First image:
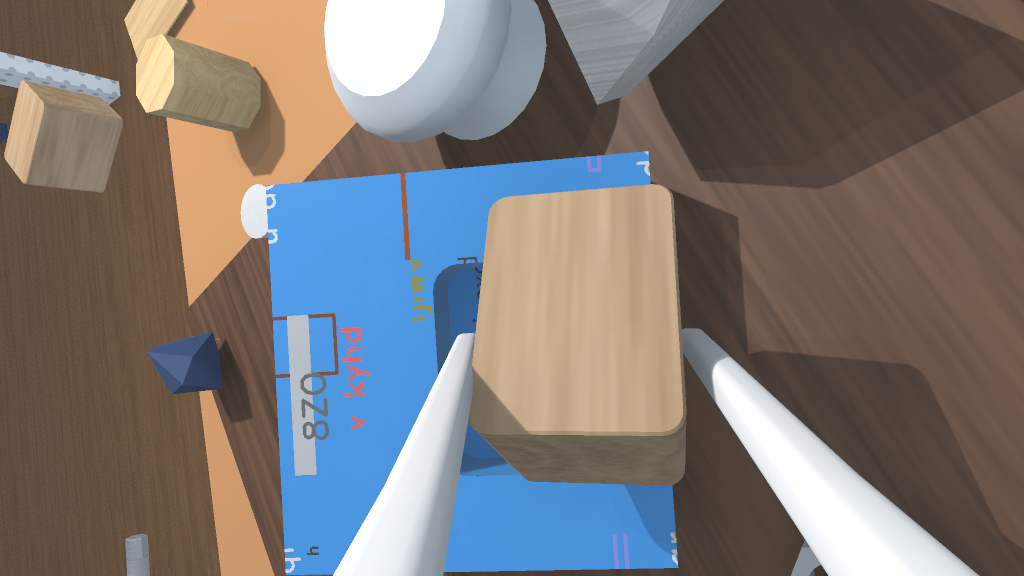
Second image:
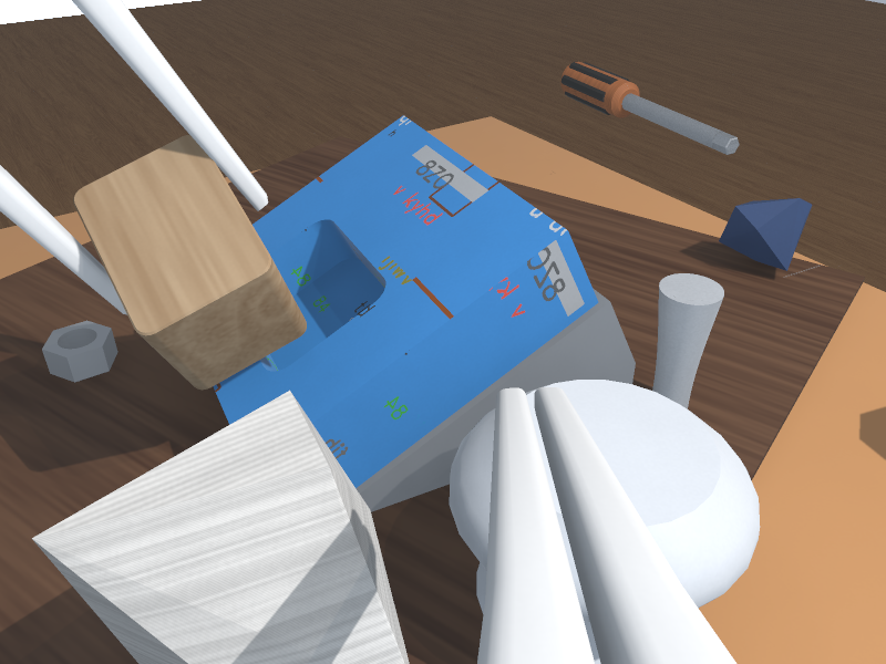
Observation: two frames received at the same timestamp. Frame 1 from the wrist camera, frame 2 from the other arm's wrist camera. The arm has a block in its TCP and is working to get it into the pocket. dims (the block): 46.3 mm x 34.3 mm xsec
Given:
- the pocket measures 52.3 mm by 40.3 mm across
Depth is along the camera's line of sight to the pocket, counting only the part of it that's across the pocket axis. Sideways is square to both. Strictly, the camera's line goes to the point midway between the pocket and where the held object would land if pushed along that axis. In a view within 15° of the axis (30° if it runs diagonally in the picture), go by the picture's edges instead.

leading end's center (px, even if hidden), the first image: (599, 376)
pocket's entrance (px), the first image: (518, 366)
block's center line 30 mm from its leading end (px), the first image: (580, 318)
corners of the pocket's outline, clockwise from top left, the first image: (431, 265), (593, 254), (608, 471), (444, 477)
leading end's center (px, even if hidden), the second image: (220, 297)
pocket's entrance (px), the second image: (301, 289)
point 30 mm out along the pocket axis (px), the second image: (241, 213)
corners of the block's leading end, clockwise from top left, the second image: (134, 266), (239, 211), (309, 330), (199, 393)
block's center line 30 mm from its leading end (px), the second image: (180, 244)
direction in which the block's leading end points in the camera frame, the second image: [0.07, 0.40, 0.92]
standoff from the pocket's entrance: 0.012 m
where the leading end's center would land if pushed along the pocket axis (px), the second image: (245, 325)
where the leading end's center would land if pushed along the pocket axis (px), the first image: (597, 370)
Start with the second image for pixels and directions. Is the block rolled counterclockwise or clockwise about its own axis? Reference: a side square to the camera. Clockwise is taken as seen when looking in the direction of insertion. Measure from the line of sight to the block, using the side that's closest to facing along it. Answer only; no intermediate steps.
clockwise
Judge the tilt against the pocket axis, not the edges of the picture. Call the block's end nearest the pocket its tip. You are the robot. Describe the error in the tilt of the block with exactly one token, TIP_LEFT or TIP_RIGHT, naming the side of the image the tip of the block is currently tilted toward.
TIP_LEFT
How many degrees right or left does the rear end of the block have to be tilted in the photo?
4° left.
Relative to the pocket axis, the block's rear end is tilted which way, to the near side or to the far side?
near side
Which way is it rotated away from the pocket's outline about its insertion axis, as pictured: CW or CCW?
CW
